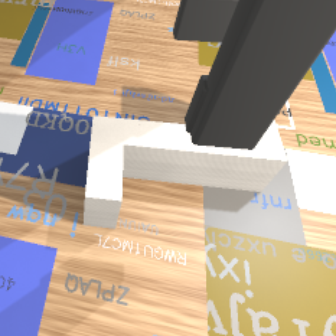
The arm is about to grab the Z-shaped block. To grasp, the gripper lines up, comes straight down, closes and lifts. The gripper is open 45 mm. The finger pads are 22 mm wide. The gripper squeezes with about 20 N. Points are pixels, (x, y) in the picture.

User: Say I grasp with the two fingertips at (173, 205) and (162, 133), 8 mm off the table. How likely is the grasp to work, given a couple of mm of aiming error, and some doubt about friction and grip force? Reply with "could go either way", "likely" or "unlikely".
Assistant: likely
